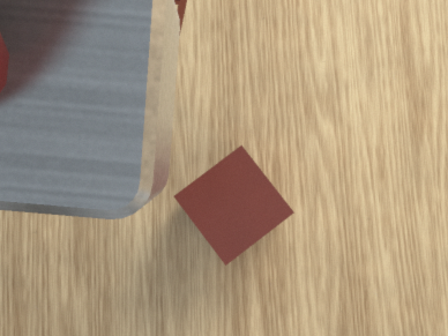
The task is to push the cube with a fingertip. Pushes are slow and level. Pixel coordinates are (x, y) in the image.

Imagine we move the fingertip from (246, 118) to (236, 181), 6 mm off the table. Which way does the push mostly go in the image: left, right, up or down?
down

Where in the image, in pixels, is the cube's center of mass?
(232, 207)

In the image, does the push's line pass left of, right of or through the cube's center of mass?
Through it

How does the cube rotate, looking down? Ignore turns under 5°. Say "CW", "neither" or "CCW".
neither
